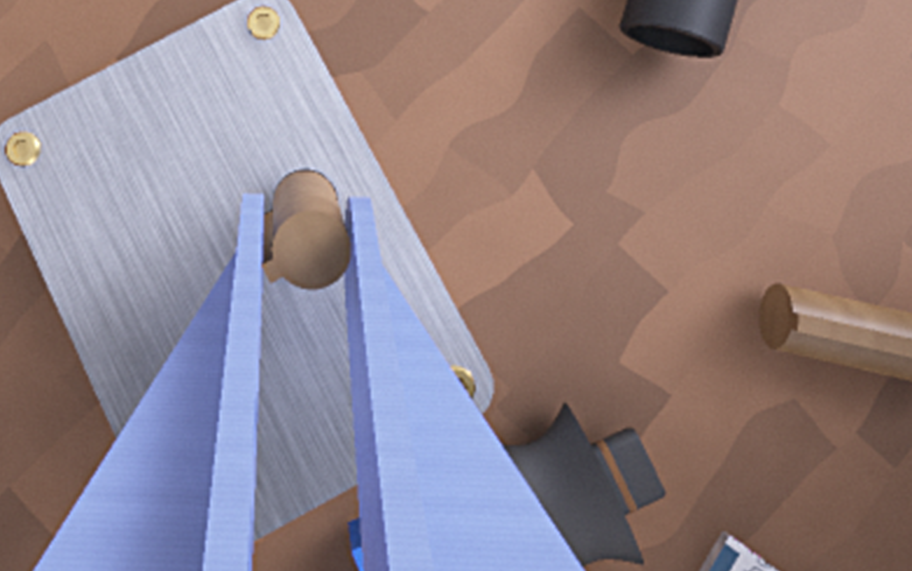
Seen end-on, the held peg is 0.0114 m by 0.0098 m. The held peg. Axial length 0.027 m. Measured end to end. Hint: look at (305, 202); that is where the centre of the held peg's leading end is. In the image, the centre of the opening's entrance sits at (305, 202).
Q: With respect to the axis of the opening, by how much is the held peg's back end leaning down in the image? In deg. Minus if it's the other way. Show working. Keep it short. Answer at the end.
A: Tip at (305, 202)
20 mm back along its center line: (309, 235)
If it were straight, that would be at (305, 206)
The difference has a component of 28.7 px down in the image
At about 7.76 px/mm, that's 28.7 / 7.76 = 3.7 mm
Its back end leans asin(3.7 / 20) = 11° that way, so its tip points up in the image
Final answer: 11
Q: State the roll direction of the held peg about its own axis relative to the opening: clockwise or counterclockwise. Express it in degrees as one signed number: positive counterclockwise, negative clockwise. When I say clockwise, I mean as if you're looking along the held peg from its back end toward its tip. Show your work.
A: Across its tip, its midline runs from (272, 219) to (337, 185)
Matched to the opening, that would run from (272, 219) to (337, 185)
So it's rolled about 0°
Final answer: 0
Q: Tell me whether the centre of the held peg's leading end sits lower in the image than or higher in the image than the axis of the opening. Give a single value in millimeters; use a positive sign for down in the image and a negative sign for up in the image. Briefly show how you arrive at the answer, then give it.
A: Tip at (305, 202), opening at (305, 202)
Gap along the axis ≈ 1.0 mm
Pushed straight in, it lands at (305, 202)
Its miss has a component of 0.3 px up in the image
Scale that way ≈ 6.57 px/mm
Offset = 0.3 / 6.57 = 0.0 mm
Final answer: 0.0
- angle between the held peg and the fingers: 27°
